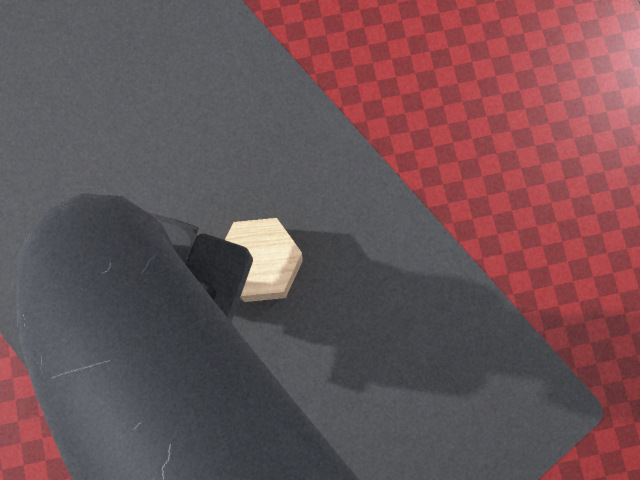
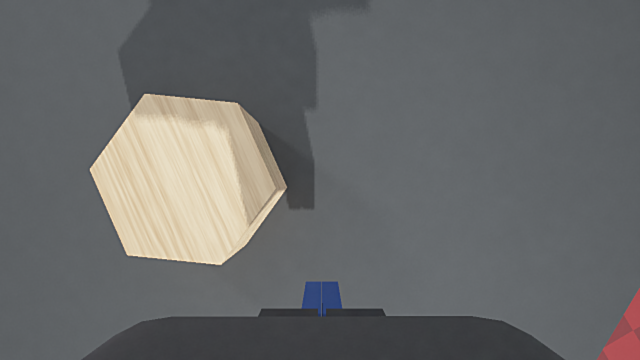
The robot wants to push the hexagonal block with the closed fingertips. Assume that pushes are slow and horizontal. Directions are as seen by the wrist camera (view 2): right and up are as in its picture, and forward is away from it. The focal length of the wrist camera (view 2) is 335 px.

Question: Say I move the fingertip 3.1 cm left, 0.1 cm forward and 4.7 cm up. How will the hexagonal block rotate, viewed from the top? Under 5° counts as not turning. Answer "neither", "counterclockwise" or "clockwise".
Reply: counterclockwise
